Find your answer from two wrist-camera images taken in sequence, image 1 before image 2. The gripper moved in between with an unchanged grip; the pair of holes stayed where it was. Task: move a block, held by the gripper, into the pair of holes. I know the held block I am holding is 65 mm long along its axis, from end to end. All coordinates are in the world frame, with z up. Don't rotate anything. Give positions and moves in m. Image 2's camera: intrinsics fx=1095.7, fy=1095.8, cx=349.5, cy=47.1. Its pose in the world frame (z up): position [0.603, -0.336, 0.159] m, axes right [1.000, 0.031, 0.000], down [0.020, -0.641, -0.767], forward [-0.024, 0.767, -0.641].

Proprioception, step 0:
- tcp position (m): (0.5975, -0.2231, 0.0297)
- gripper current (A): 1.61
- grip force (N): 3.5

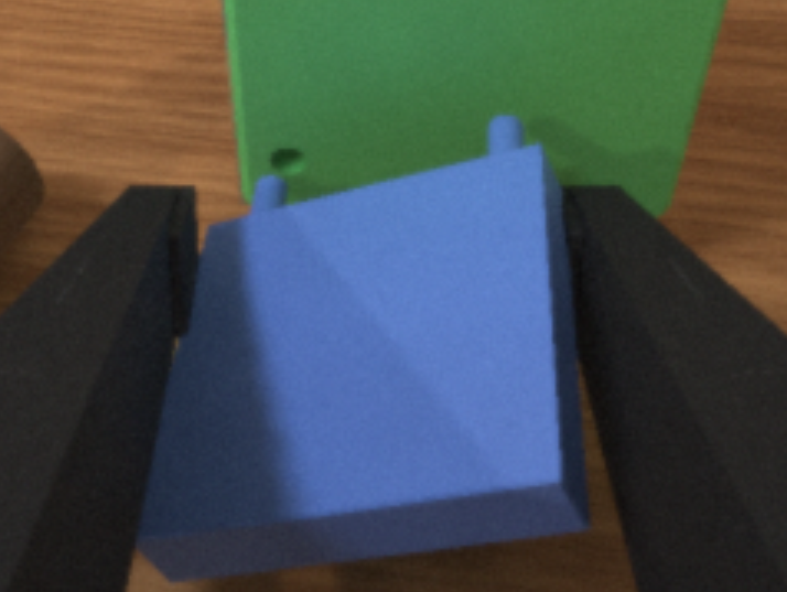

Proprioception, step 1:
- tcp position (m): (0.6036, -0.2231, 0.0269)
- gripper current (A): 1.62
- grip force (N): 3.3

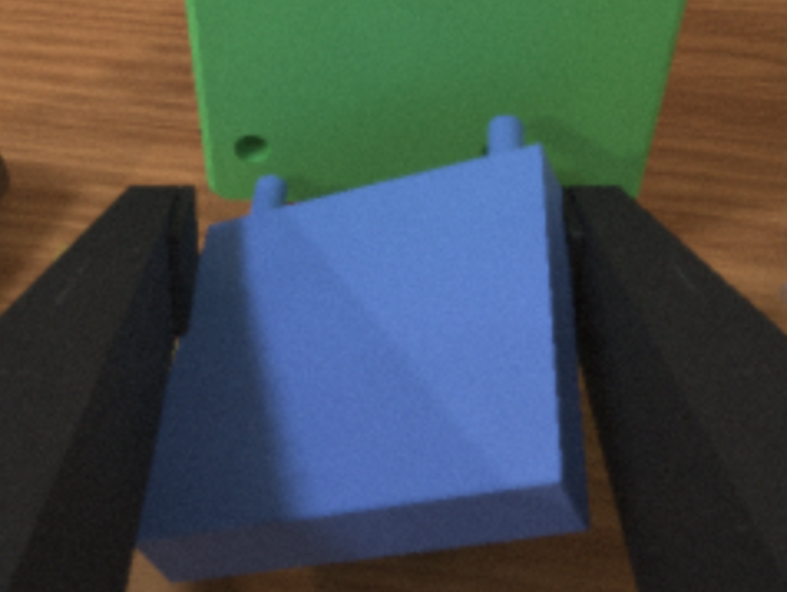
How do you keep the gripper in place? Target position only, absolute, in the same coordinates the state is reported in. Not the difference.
(0.6036, -0.2231, 0.0269)
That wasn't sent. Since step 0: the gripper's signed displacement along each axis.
(0.0061, 0.0000, -0.0028)
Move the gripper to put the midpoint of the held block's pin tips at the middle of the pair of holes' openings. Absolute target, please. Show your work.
Now at (0.6036, -0.2231, 0.0269)
Move by (-0.0016, 0.0038, -0.0028)
x: 0.6036 - 0.0016 = 0.6020
y: -0.2231 + 0.0038 = -0.2193
z: 0.0269 - 0.0028 = 0.0241
=> (0.6020, -0.2193, 0.0241)
